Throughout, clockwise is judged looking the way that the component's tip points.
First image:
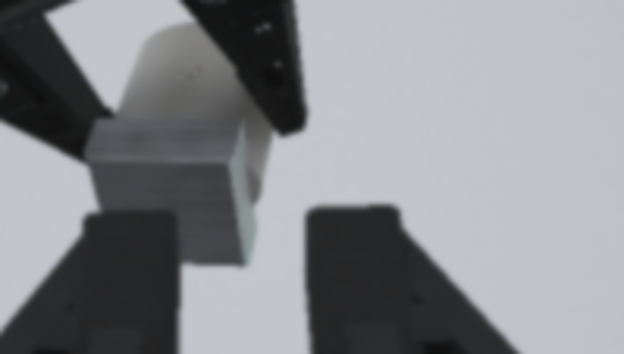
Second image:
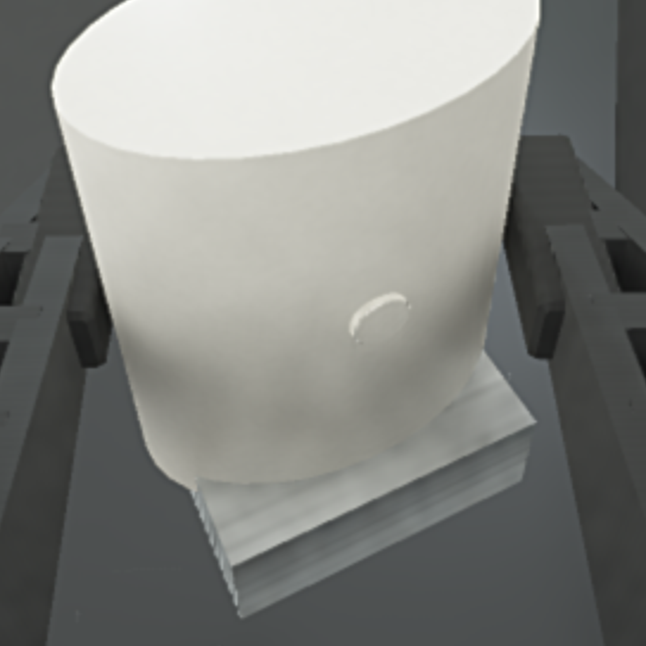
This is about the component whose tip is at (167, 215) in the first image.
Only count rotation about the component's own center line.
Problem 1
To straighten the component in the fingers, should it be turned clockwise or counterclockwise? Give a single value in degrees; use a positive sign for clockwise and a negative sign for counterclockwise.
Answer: 25
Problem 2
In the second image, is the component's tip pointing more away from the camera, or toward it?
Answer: away
